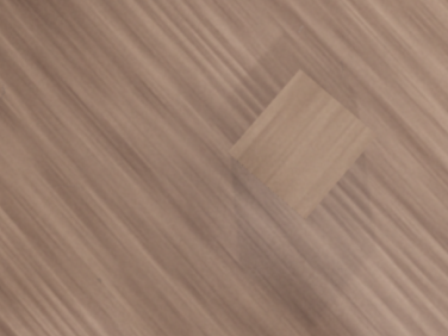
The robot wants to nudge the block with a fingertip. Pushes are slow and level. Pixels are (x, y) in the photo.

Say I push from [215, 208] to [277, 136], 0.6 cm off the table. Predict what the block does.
It slides, and turns clockwise by about 30° (seen from above).
